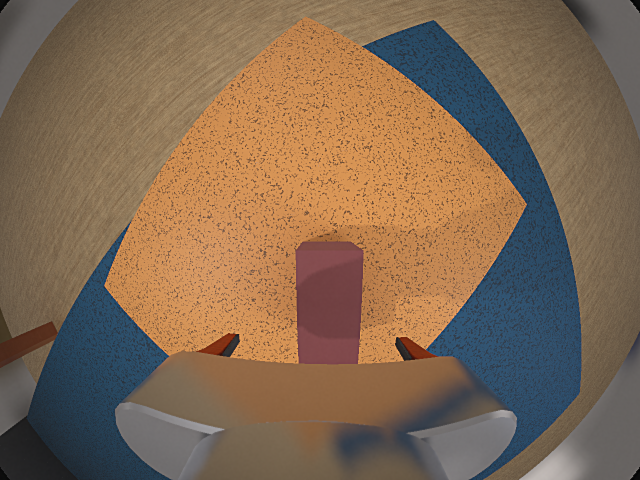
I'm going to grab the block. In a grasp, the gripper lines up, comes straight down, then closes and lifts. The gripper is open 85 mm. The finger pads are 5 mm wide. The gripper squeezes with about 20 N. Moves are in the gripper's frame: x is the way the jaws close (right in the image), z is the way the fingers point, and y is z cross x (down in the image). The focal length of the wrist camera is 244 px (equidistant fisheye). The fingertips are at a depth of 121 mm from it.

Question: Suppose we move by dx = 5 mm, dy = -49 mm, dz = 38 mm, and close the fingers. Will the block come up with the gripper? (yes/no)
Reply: no

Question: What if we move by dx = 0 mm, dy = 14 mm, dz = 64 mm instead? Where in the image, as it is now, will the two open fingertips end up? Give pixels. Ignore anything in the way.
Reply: (265, 317) and (370, 319)

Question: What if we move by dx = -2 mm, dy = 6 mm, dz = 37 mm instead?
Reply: (253, 321) and (376, 324)

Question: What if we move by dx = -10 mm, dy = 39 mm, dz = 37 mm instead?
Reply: (246, 360) and (361, 364)

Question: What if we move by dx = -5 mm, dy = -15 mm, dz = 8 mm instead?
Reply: (234, 307) and (386, 311)

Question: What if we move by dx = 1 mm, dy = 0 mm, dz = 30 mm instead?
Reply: (254, 317) and (383, 320)

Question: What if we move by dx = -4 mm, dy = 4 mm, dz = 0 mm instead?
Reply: (232, 342) and (387, 347)

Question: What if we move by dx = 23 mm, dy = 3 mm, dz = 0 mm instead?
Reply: (280, 345) and (431, 341)

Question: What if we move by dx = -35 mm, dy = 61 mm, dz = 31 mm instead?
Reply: (217, 382) and (327, 391)
